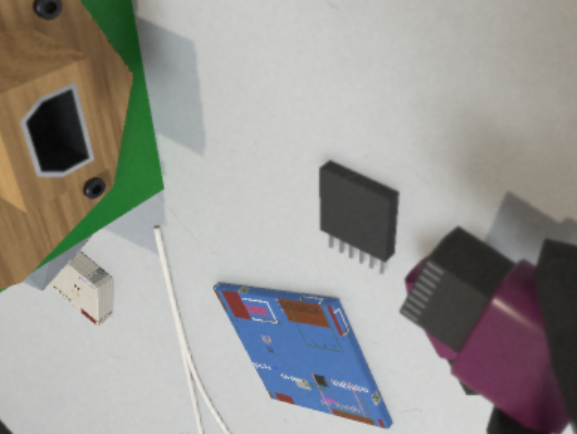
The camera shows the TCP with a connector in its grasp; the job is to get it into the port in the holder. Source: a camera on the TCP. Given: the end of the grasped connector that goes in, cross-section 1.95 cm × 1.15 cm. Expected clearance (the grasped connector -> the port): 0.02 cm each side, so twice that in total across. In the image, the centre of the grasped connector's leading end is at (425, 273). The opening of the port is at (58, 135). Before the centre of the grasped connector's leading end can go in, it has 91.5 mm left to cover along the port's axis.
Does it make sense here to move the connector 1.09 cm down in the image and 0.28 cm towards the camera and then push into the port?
No. Swing the connector's tail end 6° up in the image and 8° towards the camera, pivoting on its tip. Twist it 19° counterclockwise, as seen from its tail end. Then make that move, and push it straight in.
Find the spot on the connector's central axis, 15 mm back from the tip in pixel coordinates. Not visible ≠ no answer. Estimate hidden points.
(489, 317)
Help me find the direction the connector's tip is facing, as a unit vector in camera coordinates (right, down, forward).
[-0.83, -0.53, 0.19]
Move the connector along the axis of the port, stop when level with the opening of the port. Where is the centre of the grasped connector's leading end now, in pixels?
(93, 100)
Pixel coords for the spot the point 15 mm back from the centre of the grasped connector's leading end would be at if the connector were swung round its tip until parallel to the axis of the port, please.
(493, 309)
